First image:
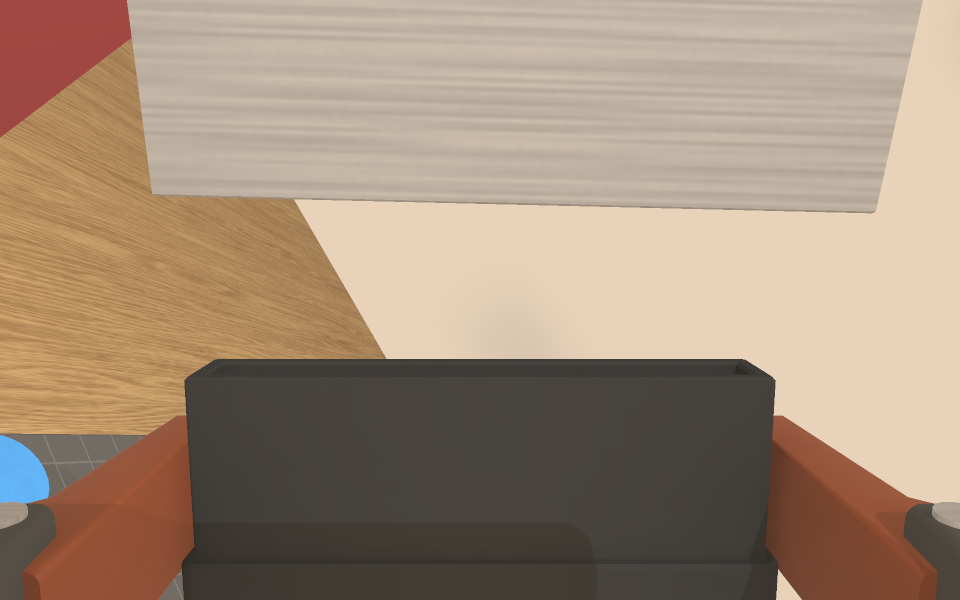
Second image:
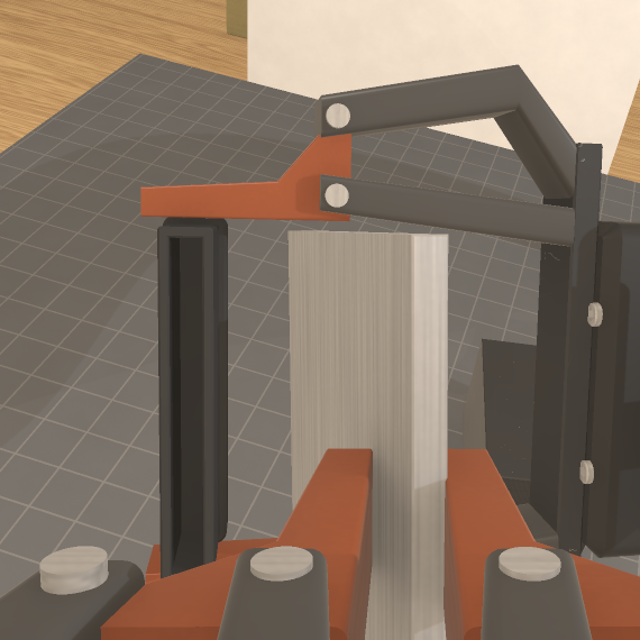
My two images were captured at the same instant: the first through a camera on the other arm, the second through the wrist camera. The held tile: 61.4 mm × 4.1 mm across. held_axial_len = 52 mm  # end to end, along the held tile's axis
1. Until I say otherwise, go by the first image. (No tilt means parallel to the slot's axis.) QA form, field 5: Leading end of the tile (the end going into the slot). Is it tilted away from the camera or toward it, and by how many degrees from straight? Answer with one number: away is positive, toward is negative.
12°
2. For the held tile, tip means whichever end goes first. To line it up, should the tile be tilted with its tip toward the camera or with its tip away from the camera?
Tilt it 12° with its tip toward the camera.
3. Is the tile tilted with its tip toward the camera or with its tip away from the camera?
It's tilted 12° with its tip away from the camera.
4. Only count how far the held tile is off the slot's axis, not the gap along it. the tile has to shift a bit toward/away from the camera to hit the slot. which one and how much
away, 20.0 mm
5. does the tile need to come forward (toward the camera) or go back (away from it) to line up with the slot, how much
back, 20.0 mm
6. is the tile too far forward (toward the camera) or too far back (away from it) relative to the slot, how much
too far forward, 20.0 mm
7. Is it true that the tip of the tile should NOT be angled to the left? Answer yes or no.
yes
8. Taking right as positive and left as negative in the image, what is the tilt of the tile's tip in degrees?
-2°
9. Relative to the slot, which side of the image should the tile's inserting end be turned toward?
Right
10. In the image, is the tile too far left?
No
